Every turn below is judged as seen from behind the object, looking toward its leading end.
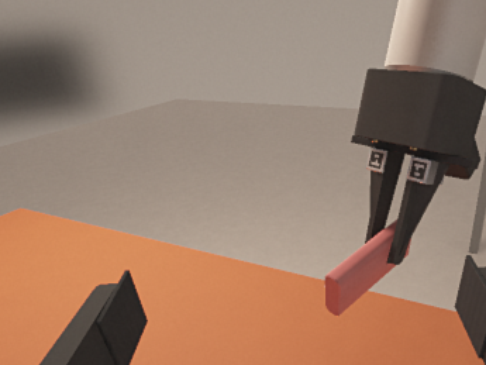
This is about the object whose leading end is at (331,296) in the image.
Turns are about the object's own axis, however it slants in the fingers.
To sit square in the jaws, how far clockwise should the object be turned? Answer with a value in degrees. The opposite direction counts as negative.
11
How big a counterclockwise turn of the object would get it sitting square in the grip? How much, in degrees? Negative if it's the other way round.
-11
